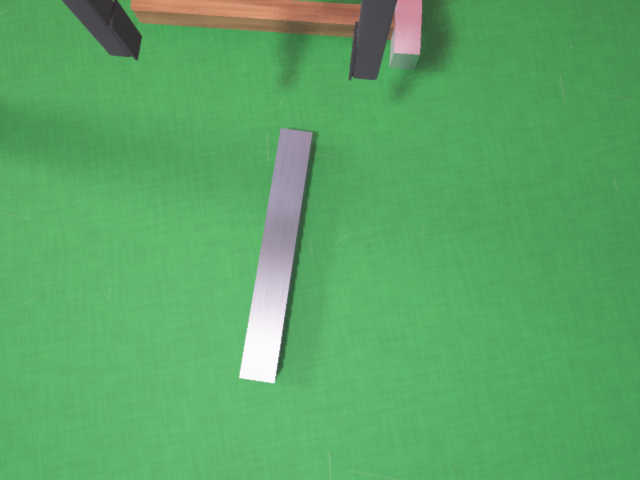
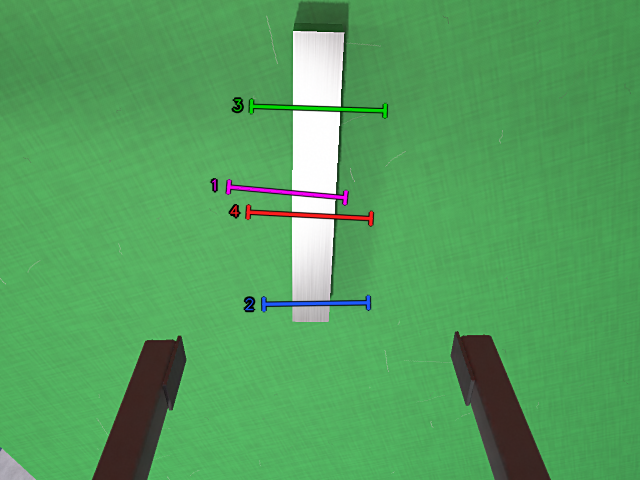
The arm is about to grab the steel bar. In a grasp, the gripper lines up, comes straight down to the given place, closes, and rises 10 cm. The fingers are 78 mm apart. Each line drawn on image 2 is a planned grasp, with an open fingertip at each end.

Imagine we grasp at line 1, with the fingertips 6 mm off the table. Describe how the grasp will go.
It's held firmly, and lifts cleanly.
